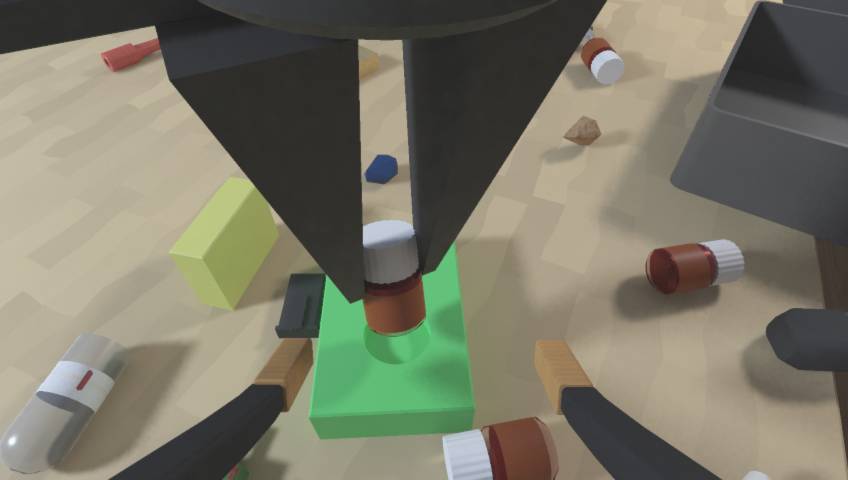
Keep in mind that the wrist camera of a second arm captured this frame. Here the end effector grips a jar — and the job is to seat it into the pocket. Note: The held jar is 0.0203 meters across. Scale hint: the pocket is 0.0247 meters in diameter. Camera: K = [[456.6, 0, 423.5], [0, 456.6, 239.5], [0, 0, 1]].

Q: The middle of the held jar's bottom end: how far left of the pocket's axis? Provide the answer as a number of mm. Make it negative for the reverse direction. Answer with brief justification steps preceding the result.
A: Leading end at (397,321), pocket at (397,333)
Gap along the axis ≈ 13.9 mm
Pushed straight in, it lands at (399,342)
Its miss has a component of 1.4 px right
Scale that way ≈ 2.74 px/mm
Offset = 1.4 / 2.74 = 0.5 mm
Final answer: -0.5

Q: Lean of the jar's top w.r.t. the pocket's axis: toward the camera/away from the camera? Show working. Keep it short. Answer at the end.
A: Leading end at (397,321)
30 mm back along its center line: (385,244)
If it were straight, that would be at (391,265)
The difference has a component of 26.3 px away from the camera
At about 2.52 px/mm, that's 26.3 / 2.52 = 10.4 mm
Its top leans asin(10.4 / 30) = 20° that way, so its leading end points toward the camera
Final answer: Away

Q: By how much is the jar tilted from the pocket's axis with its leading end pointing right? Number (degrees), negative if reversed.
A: 2
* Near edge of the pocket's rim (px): (400,364)
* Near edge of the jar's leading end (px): (398,336)
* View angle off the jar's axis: 53°
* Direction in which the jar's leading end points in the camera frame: [0.09, 0.88, 0.46]
